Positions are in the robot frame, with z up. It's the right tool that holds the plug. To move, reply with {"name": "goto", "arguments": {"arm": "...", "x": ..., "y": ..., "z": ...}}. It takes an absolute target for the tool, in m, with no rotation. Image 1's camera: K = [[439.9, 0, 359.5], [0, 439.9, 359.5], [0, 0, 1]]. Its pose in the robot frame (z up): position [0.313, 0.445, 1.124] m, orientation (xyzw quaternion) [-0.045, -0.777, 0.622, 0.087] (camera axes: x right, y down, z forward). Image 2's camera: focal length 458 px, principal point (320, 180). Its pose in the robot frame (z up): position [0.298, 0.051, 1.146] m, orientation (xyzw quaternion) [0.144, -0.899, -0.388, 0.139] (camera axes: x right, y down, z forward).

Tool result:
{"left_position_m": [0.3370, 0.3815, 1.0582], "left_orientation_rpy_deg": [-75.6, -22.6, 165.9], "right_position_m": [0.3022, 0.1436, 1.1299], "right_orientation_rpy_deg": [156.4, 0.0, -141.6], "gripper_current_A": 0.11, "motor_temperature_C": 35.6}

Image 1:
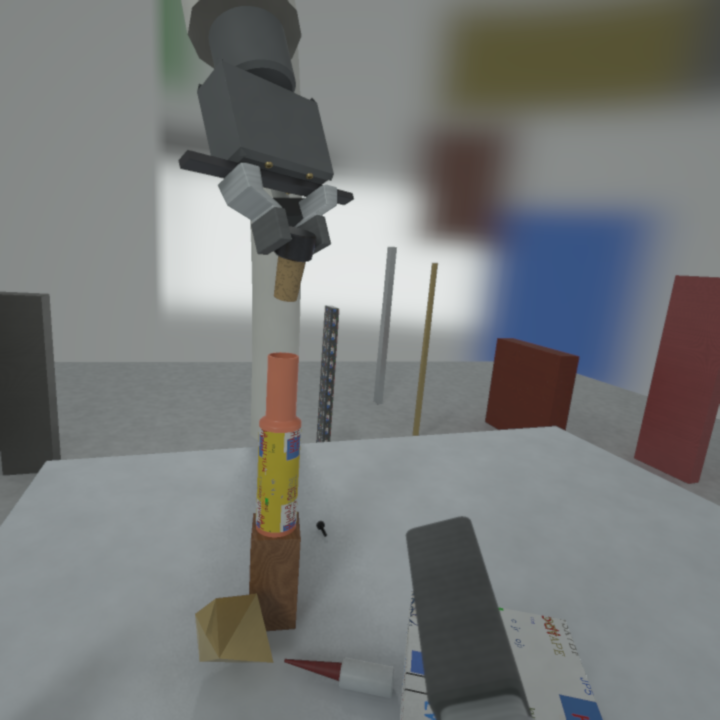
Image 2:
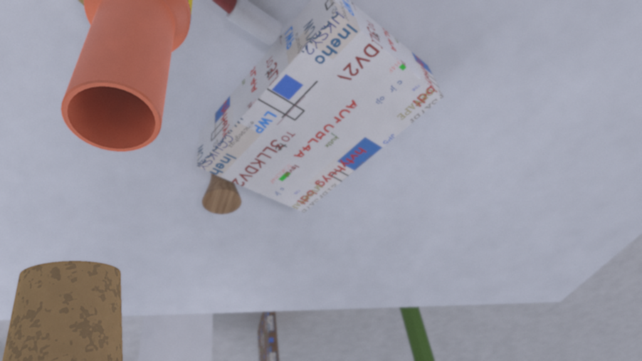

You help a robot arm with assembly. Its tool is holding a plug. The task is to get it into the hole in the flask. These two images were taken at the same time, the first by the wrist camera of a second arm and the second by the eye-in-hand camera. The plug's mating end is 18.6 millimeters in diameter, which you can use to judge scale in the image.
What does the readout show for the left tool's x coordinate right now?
0.3370 m
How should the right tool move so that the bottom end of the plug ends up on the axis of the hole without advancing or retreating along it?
{"name": "goto", "arguments": {"arm": "right", "x": 0.3017, "y": 0.1417, "z": 1.1299}}
